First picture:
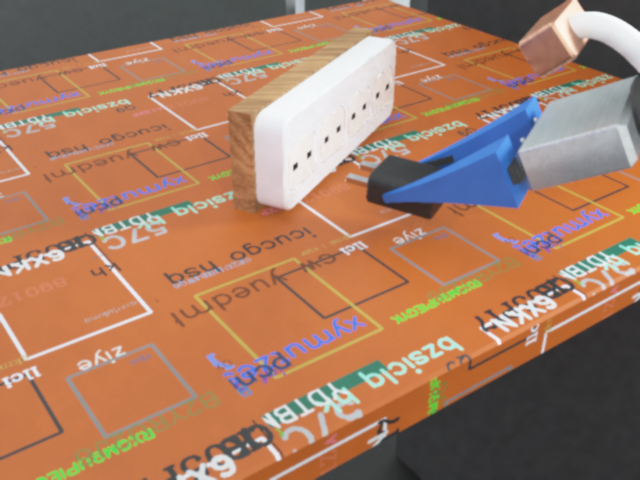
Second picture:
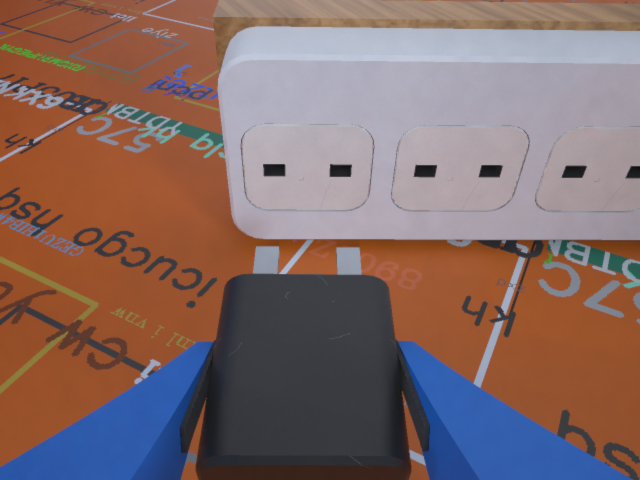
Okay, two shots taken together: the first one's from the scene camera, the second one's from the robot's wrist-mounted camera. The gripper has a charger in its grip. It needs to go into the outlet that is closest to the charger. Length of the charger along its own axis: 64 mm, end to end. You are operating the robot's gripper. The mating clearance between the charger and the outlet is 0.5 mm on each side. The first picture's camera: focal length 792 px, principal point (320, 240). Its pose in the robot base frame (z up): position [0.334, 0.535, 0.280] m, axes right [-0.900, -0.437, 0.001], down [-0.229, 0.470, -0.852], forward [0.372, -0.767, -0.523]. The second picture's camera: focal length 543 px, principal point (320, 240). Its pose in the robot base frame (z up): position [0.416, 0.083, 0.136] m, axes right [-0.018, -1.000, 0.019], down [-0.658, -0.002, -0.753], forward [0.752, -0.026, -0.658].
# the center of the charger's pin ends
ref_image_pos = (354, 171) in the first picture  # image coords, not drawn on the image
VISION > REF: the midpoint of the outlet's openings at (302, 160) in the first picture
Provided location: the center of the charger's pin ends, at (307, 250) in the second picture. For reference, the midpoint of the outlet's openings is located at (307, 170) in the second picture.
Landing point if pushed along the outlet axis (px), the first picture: (302, 159)
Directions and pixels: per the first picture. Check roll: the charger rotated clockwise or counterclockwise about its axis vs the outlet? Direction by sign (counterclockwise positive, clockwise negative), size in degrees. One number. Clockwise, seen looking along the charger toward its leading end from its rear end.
0
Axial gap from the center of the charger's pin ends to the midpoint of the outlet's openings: 40.0 mm
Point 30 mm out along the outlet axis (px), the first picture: (340, 168)
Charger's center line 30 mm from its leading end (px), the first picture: (394, 182)
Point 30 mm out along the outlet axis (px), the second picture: (307, 228)
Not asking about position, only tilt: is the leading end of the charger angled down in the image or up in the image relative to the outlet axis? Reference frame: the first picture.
Up
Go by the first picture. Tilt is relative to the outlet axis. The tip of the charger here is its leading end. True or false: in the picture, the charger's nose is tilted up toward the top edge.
True
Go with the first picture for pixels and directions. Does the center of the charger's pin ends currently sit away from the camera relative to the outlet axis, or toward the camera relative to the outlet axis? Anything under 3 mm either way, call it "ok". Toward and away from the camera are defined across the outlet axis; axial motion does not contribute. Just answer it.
ok
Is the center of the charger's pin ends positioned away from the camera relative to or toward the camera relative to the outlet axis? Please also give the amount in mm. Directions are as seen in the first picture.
Toward, 0.1 mm
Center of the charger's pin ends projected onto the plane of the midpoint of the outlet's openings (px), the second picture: (307, 169)
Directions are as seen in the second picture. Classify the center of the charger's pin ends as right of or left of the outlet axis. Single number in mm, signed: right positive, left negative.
0.1
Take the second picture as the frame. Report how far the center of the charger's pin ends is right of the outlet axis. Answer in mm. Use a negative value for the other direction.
0.1
